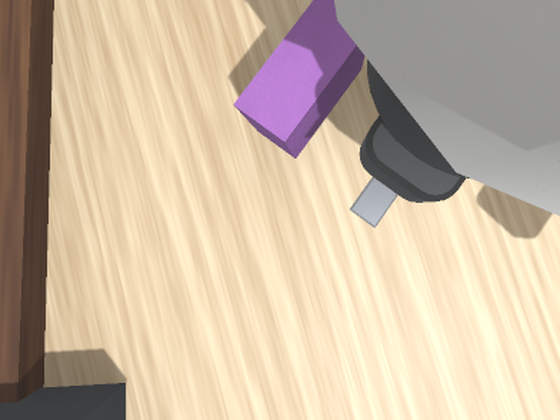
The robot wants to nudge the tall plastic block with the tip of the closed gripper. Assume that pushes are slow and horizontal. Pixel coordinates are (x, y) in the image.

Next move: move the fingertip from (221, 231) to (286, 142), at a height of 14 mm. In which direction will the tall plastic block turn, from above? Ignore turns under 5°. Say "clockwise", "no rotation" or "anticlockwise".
no rotation
